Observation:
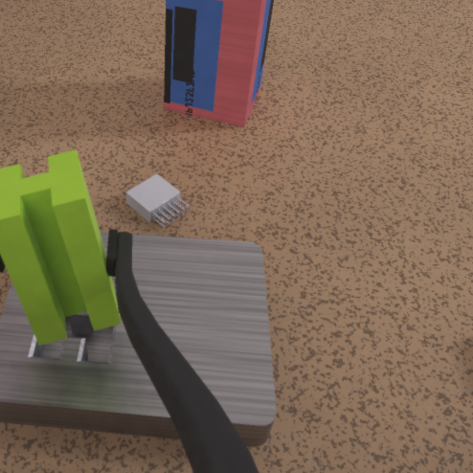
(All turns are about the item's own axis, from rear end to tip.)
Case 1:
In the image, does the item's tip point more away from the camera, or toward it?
away
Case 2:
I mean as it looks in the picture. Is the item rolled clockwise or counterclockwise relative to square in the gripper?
counterclockwise
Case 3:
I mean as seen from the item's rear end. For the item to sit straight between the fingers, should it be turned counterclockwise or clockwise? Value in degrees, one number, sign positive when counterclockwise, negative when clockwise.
-10.9
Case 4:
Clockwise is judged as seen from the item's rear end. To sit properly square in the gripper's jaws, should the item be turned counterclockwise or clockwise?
clockwise
